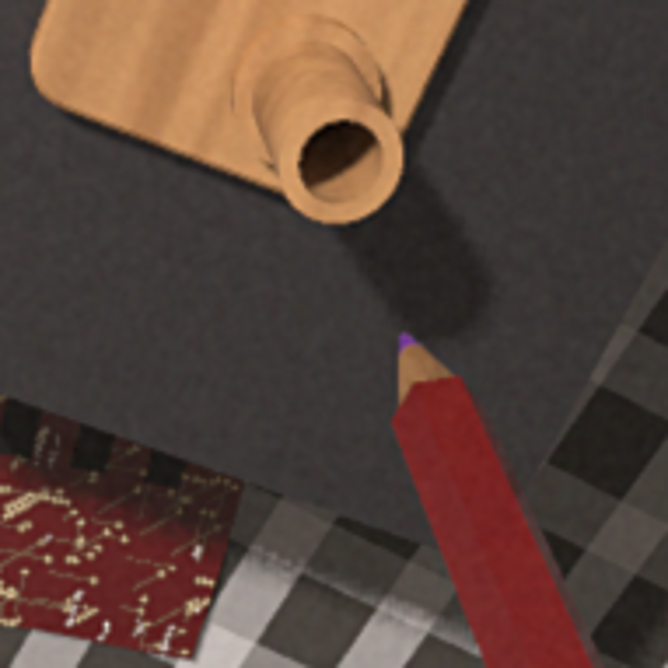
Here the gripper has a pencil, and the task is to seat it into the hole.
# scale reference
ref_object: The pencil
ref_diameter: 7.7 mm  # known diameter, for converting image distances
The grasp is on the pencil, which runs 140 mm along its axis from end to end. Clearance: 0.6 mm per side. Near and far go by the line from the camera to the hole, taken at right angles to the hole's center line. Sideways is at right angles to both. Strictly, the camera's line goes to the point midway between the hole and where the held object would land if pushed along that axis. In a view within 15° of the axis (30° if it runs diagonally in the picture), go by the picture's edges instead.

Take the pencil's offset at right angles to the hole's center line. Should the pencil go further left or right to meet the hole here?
right
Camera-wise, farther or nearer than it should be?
Farther
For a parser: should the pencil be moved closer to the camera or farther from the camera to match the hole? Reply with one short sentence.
It should be moved closer to the camera.
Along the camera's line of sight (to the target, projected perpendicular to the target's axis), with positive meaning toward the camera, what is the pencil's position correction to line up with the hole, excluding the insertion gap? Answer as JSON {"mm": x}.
{"mm": 3.4}
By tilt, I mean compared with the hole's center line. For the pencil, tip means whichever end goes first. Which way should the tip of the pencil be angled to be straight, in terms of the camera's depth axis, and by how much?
Away from the camera, 5.7°
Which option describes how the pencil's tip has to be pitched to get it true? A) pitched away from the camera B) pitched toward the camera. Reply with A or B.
A
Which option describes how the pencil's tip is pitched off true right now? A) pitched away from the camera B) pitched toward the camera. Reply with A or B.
B
